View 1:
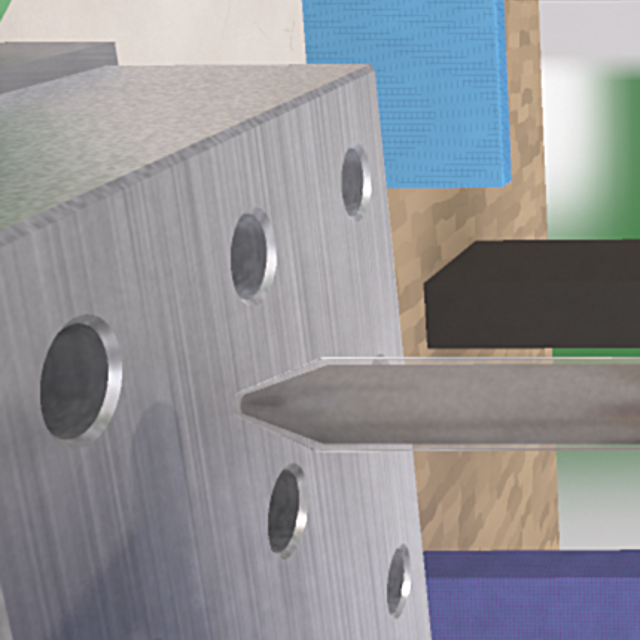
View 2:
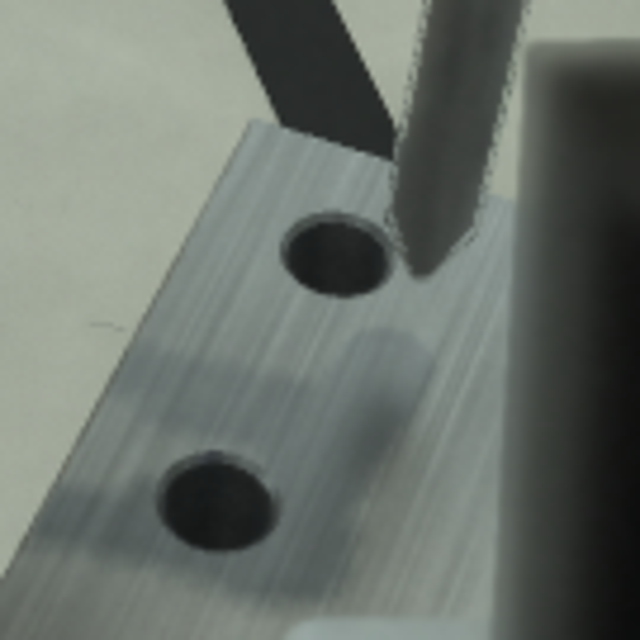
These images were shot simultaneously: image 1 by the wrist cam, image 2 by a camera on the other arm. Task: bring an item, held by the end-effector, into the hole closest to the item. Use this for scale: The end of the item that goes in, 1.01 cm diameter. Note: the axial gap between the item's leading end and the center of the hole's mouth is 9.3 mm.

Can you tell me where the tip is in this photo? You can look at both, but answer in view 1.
[237, 404]

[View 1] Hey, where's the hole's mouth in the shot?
[83, 380]

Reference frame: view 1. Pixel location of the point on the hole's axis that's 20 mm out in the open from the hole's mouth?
[286, 379]

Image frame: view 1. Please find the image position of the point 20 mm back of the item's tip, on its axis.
[420, 403]

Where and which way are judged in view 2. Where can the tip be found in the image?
[419, 275]

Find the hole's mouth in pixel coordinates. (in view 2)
[338, 254]

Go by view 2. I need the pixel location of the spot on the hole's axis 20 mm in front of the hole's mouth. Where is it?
[360, 124]

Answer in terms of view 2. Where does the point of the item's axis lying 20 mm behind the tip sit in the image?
[448, 140]

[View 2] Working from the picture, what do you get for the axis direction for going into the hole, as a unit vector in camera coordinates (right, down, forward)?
[-0.05, 0.65, 0.76]

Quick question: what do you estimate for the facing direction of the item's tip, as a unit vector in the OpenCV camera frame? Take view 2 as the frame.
[-0.05, 0.64, 0.77]

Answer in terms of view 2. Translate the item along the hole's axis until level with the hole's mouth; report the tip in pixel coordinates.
[407, 332]

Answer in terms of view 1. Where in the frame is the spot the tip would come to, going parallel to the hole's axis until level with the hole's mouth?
[153, 404]

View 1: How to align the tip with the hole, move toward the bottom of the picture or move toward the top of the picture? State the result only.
Up

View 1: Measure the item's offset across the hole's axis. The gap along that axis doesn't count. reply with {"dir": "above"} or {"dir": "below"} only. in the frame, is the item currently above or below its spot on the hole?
{"dir": "below"}

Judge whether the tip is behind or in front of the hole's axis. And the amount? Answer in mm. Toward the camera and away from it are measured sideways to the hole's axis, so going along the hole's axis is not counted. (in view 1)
12.9 mm behind

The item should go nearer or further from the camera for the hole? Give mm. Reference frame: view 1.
Nearer, 12.9 mm.
